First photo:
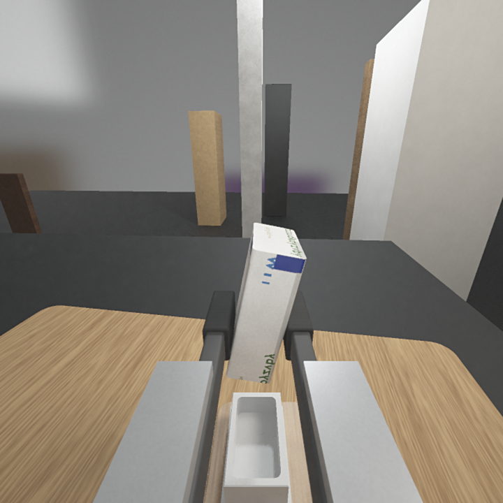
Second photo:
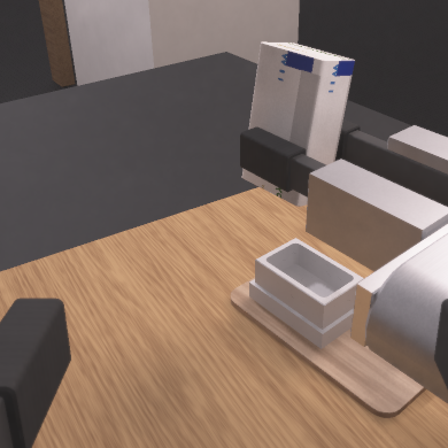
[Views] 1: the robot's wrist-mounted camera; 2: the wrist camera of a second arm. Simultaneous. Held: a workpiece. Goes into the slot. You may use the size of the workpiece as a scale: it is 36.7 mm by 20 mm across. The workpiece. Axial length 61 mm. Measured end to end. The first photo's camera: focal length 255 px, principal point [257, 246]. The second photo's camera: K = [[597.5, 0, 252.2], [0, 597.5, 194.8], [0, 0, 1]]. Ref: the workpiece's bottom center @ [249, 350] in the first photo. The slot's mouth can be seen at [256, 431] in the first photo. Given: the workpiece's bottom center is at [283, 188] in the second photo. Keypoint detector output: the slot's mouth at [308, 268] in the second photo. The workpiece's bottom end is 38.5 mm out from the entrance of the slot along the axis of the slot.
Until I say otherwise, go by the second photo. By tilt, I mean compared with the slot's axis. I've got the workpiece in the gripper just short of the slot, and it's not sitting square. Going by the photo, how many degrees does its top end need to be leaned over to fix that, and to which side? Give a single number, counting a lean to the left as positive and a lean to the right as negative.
6.9°
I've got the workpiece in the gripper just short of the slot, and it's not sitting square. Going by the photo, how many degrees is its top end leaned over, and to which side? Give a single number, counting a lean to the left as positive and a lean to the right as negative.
-6.9°
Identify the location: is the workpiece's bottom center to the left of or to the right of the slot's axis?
left
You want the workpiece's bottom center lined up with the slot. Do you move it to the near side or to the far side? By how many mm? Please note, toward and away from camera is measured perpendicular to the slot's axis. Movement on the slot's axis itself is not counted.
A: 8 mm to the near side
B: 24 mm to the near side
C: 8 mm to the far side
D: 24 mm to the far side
A
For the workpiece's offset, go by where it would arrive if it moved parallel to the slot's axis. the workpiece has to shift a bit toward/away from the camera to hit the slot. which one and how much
toward, 8 mm
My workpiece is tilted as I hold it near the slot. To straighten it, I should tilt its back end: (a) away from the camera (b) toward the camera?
b
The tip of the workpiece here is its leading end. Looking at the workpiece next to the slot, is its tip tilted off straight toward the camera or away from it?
Its tip is tilted off toward the camera.
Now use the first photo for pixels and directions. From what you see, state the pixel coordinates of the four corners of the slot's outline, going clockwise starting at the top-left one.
[237, 396], [275, 396], [281, 478], [230, 478]
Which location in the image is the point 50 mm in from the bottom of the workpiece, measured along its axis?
[270, 261]
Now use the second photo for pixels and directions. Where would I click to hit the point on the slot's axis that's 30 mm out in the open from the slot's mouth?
[312, 214]
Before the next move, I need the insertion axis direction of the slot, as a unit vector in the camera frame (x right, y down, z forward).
[0.00, 0.86, 0.51]
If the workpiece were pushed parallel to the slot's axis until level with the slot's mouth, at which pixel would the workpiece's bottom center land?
[281, 257]
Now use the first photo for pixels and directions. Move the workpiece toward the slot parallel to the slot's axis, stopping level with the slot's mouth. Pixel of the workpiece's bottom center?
[250, 404]
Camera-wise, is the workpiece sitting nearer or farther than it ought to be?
farther
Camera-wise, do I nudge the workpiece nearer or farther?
nearer
